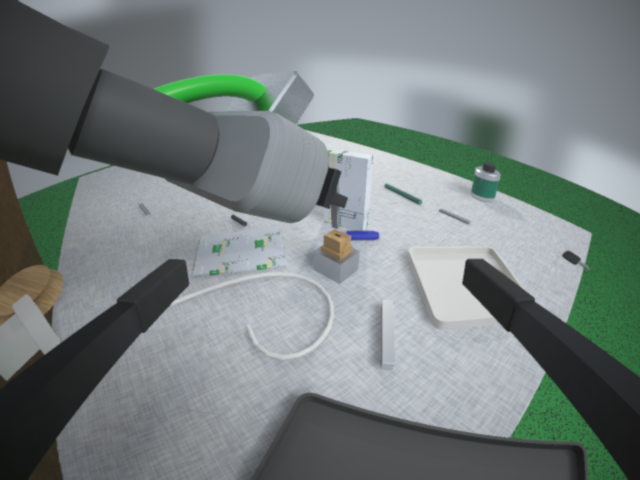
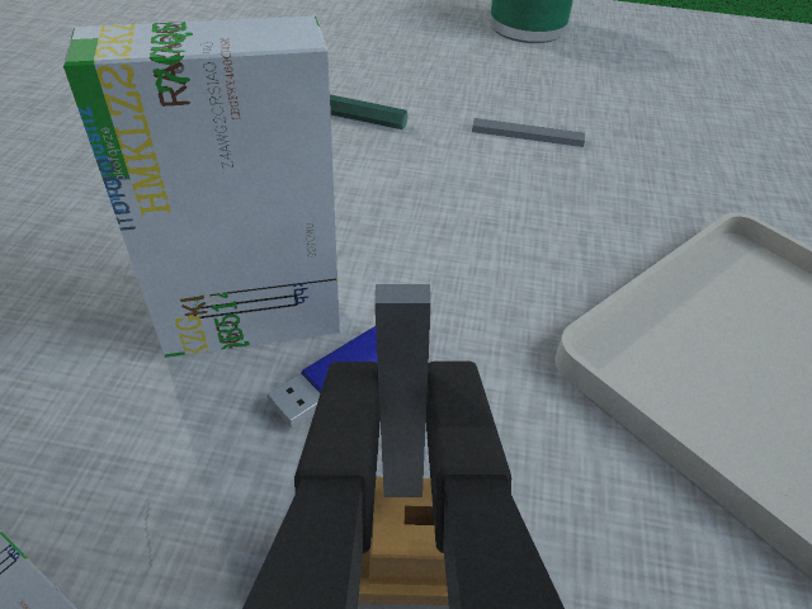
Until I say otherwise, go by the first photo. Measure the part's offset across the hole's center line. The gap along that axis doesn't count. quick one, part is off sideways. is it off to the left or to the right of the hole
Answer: to the left
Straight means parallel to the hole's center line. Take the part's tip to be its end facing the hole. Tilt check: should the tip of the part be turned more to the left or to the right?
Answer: left
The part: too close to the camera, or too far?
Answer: Too far
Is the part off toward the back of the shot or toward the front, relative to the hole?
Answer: Toward the back
